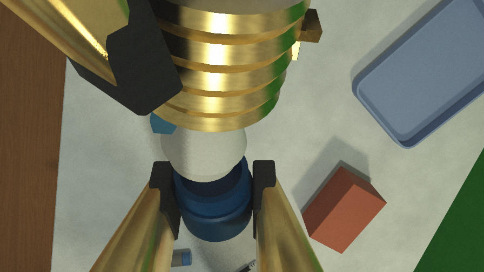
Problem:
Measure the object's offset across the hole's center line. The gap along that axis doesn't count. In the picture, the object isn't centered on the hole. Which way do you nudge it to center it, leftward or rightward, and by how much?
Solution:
Rightward, 1 mm
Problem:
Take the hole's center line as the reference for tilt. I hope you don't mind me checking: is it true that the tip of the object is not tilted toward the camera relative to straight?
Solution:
Yes
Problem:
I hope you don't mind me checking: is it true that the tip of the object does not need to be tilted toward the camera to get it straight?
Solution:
No
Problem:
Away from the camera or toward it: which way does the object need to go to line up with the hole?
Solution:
away
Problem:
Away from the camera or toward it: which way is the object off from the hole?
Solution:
toward
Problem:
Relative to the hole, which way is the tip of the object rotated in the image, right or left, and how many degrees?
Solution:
Left, 9 degrees
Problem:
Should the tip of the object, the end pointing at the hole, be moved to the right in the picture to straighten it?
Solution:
Yes
